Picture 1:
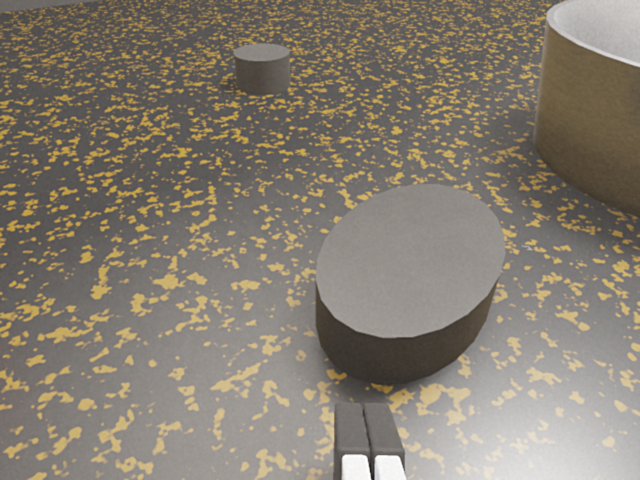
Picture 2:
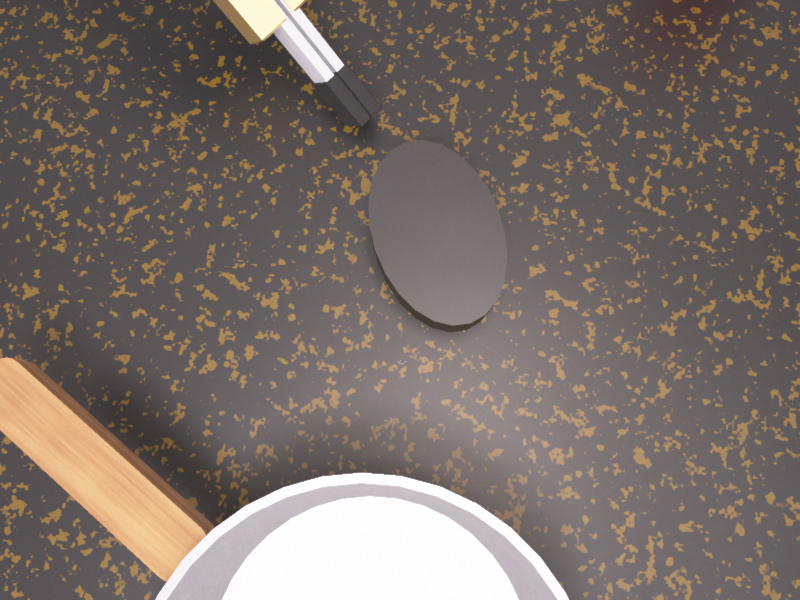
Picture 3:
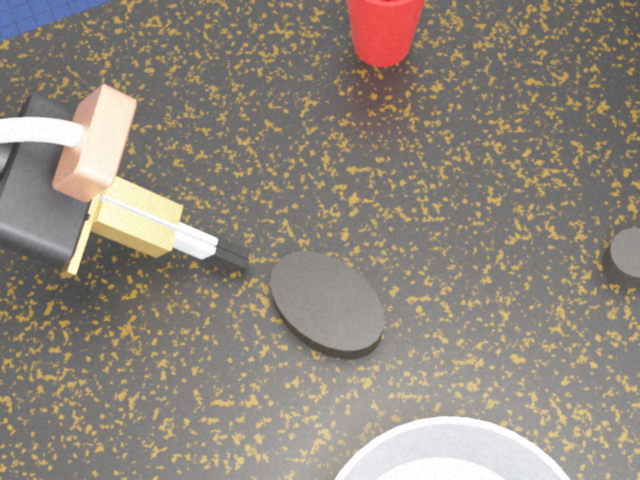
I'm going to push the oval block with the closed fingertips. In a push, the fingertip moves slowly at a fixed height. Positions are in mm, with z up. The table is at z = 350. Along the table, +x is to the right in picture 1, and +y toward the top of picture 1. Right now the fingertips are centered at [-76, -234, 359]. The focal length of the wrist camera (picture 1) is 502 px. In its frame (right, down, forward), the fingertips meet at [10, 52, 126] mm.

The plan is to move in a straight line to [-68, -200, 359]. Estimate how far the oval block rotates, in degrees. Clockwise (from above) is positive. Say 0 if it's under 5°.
0

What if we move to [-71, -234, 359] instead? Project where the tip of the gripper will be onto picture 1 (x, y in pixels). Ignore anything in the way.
[379, 444]

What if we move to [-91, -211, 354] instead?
[303, 382]

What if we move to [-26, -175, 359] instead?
[493, 286]

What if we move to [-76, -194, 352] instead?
[351, 343]
